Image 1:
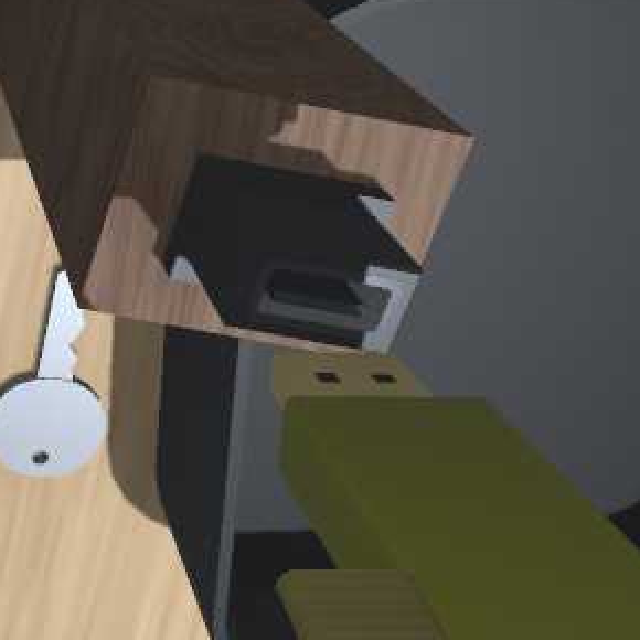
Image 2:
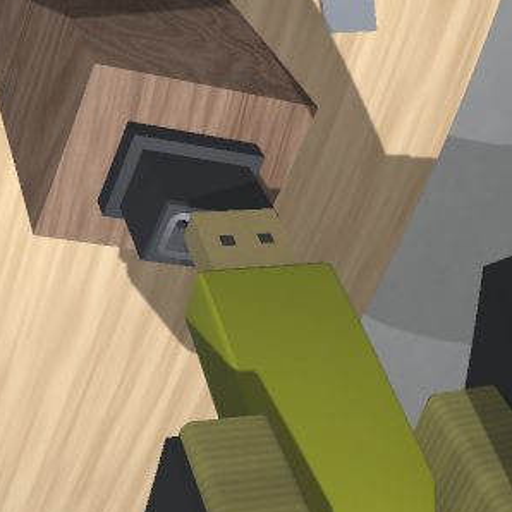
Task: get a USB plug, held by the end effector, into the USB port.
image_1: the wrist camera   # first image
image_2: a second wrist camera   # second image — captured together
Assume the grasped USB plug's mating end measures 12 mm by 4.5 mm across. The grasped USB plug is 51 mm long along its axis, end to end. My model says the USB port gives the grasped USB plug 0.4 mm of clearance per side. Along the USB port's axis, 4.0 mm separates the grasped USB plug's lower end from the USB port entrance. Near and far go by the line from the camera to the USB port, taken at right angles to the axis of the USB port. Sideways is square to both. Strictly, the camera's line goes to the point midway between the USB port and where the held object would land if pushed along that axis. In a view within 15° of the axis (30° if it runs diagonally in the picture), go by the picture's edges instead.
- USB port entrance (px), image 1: [324, 300]
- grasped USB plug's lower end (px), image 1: [330, 371]
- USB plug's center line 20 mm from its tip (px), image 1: [418, 482]
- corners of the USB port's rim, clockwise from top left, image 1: [273, 267], [393, 289], [375, 333], [256, 311]
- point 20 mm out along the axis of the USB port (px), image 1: [409, 417]
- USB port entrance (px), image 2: [211, 240]
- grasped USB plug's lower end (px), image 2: [229, 222]
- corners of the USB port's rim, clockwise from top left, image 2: [177, 218], [258, 230], [243, 260], [163, 249]
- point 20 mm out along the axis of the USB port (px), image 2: [258, 338]
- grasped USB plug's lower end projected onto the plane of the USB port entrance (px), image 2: [219, 204]
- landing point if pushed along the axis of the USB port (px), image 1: [316, 350]
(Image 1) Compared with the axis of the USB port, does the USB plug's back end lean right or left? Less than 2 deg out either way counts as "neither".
right
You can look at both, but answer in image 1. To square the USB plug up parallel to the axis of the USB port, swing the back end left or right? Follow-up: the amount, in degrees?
3 deg left
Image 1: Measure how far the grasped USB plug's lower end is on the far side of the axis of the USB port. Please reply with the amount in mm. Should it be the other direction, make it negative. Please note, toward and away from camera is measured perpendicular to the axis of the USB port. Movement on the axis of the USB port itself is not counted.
5
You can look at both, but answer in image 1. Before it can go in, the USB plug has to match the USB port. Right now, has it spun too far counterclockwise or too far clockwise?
counterclockwise
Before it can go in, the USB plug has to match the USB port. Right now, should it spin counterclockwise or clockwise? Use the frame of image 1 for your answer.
clockwise
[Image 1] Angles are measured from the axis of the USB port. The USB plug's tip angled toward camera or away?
away
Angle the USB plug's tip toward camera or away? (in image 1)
toward
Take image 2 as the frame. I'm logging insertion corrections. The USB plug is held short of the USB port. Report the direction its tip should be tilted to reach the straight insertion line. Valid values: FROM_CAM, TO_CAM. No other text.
FROM_CAM
